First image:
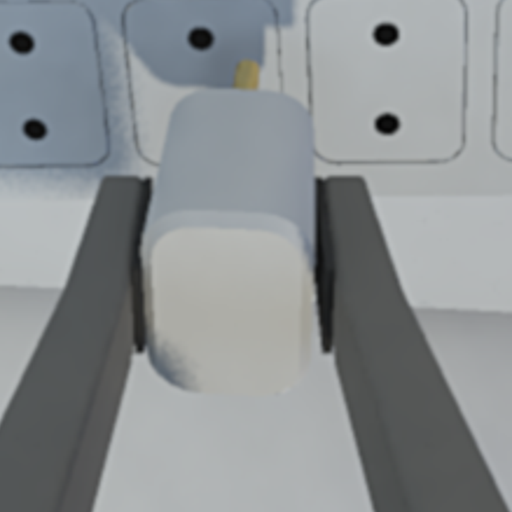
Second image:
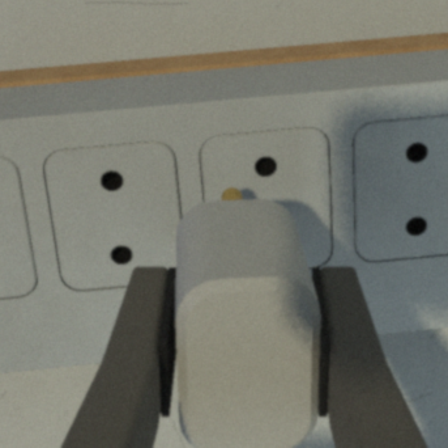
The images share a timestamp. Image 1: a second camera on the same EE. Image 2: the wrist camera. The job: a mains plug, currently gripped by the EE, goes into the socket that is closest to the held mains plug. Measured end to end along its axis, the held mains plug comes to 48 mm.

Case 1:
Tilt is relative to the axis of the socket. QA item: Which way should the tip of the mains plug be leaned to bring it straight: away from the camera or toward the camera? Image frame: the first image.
The tip should be leaned 3.7° away from the camera.
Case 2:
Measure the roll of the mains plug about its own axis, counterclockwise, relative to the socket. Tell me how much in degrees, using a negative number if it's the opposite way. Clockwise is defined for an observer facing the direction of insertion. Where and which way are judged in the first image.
-3.7
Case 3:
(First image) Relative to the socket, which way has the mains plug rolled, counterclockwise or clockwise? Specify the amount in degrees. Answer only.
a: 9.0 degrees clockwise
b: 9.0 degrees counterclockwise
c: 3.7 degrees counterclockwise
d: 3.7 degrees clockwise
d
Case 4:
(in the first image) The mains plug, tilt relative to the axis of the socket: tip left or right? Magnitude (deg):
0.8 degrees left
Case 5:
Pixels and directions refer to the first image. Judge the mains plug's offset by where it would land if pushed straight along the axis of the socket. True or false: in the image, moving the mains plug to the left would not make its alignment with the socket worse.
True
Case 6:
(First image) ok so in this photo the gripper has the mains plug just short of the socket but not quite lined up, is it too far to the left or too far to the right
too far to the right
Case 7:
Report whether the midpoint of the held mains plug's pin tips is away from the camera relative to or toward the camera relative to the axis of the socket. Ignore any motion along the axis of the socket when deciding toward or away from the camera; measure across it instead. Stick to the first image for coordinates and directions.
Toward
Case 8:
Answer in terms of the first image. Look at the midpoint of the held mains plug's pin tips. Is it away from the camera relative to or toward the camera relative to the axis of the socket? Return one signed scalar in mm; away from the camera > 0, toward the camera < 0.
-2.2
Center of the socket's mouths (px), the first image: (204, 83)
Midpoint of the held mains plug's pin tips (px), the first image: (247, 114)
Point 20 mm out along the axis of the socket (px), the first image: (192, 139)
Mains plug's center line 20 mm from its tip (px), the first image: (240, 184)
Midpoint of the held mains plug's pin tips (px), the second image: (232, 236)
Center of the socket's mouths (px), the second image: (268, 204)
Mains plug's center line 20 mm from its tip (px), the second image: (238, 284)
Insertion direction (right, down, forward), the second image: [-0.08, -0.34, 0.94]
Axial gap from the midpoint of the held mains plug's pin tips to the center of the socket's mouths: 12.2 mm
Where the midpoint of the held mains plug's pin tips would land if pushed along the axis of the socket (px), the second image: (228, 209)
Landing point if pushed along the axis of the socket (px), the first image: (251, 81)
